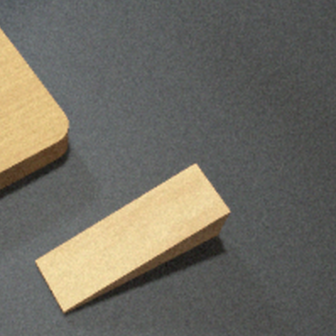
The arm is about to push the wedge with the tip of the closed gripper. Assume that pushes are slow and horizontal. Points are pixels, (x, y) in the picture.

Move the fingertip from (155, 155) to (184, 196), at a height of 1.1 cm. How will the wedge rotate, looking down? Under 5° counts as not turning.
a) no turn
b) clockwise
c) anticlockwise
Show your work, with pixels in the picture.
In the picture, it goes mostly down.
The center of mass is at (149, 231).
The push's line passes right of the center of mass.
Pushing down, right of the center of mass, turns it clockwise.
Answer: b
